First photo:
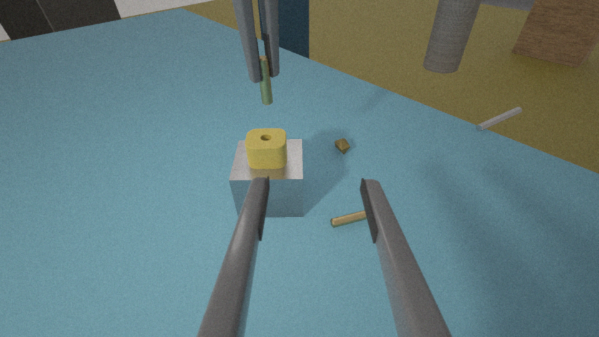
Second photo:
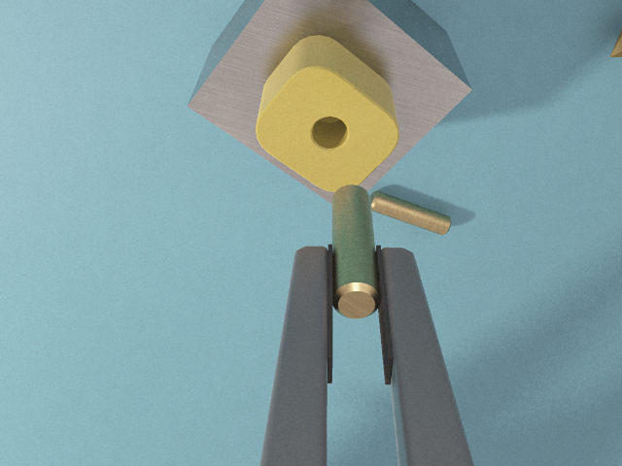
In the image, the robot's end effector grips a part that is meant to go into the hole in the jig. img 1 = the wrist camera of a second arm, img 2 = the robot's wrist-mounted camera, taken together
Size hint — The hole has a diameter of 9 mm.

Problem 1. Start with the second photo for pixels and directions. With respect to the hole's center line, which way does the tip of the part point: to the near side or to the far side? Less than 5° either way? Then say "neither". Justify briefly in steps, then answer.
Tip at (351, 198)
30 mm back along its center line: (355, 290)
If it were straight, that would be at (355, 295)
The difference has a component of 4.8 px to the near side
At about 4.24 px/mm, that's 4.8 / 4.24 = 1.1 mm
Its rear end leans asin(1.1 / 30) = 2° that way, so its tip points to the far side
So: neither

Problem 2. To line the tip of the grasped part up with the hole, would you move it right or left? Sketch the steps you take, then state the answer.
Tip at (351, 198), hole at (329, 133)
Gap along the axis ≈ 28.7 mm
Pushed straight in, it lands at (347, 134)
Its miss has a component of 17.8 px right
Scale that way ≈ 4.01 px/mm
Offset = 17.8 / 4.01 = 4.4 mm
So: left
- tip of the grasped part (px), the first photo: (267, 103)
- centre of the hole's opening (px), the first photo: (266, 137)
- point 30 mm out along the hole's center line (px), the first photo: (262, 103)
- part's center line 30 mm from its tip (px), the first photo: (262, 62)
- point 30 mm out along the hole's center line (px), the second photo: (330, 201)
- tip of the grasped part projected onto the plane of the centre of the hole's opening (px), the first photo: (270, 135)
